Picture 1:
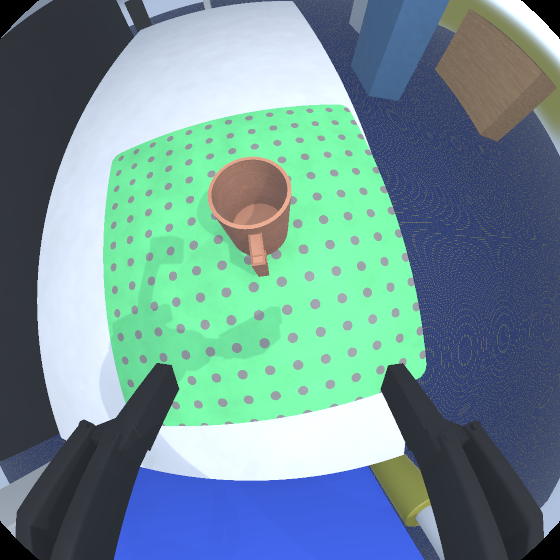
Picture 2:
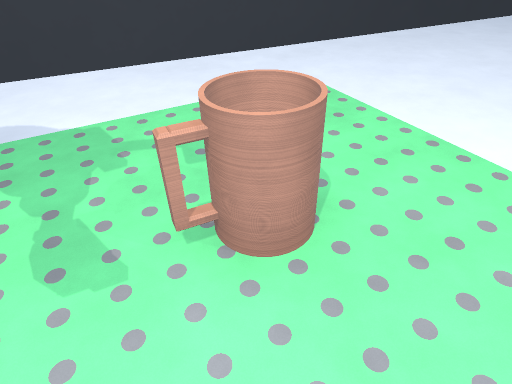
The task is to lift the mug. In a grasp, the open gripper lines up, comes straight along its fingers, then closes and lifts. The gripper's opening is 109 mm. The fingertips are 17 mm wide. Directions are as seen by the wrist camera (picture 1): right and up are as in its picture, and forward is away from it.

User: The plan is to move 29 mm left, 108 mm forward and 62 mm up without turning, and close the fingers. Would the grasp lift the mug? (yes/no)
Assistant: yes

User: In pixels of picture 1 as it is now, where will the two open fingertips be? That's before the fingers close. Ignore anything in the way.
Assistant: (193, 268) and (306, 268)

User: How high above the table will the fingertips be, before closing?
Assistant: 63 mm
